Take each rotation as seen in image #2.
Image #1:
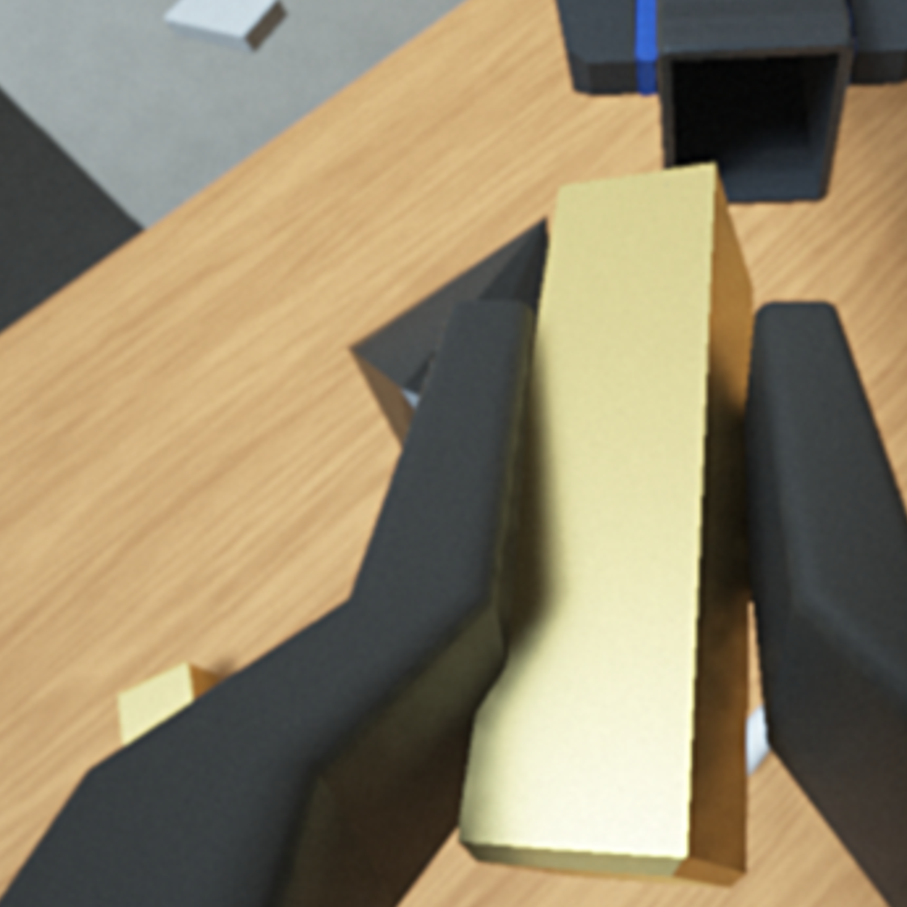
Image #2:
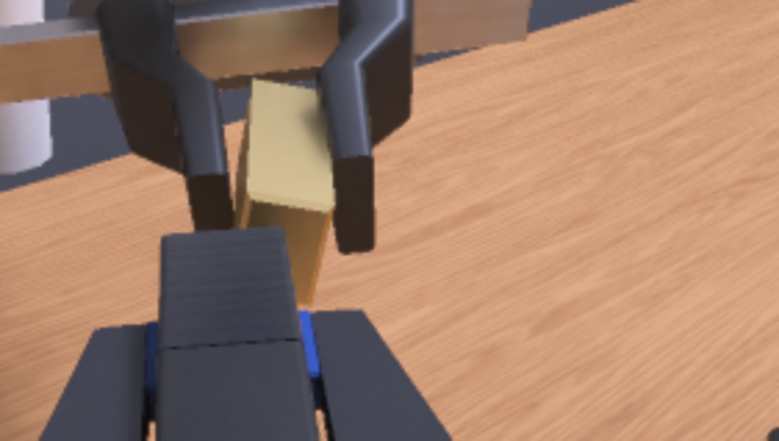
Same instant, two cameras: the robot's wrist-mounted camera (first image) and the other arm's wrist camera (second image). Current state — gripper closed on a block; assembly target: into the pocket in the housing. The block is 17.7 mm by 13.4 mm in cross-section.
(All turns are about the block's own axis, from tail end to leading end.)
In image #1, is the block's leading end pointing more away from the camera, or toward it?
away
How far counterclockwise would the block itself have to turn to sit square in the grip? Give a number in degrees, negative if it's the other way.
16
